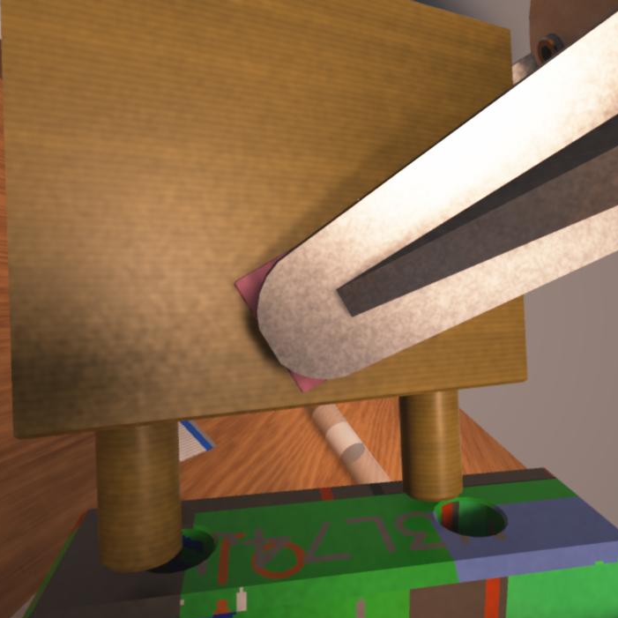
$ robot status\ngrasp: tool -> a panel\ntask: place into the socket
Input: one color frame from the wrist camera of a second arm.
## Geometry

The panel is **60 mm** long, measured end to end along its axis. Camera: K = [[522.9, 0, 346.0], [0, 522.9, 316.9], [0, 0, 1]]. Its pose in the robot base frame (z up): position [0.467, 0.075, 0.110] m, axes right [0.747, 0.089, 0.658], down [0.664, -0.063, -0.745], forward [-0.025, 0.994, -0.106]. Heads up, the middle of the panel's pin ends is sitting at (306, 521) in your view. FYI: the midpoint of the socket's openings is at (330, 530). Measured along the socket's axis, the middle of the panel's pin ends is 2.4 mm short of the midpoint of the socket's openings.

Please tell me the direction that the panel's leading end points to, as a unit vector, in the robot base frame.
[0.70, -0.08, -0.71]
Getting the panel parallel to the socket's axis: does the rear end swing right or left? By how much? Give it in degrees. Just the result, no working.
Right, 2°
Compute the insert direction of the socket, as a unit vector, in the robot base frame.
[0.65, 0.12, -0.75]
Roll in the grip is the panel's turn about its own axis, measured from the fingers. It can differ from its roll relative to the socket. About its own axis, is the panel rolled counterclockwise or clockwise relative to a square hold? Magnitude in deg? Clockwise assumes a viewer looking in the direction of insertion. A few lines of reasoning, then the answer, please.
Across its leading end, its midline runs from (101, 566) to (455, 488)
Square in the fingers, that would run from (108, 542) to (481, 502)
So it's rolled about 16° counterclockwise
=> Counterclockwise, 16°
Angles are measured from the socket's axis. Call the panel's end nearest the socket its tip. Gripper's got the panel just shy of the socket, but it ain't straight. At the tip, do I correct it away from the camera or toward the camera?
Away
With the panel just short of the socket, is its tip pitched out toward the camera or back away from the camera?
Out toward the camera
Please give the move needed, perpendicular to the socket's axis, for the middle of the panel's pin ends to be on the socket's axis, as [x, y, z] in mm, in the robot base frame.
[1.8, 2.1, 1.9]
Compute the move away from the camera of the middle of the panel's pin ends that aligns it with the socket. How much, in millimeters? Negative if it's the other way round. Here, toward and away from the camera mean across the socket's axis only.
1.7
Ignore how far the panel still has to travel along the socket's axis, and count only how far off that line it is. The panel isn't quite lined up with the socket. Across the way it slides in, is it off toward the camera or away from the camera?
toward
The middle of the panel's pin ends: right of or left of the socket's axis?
Left
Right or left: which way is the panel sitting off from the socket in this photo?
left
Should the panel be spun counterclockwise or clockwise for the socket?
Clockwise
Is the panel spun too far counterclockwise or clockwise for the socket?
Counterclockwise
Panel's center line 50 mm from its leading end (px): (289, 97)
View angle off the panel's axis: 70°
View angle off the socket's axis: 57°
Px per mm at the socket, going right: 8.3
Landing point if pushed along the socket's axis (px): (306, 539)
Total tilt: 12°
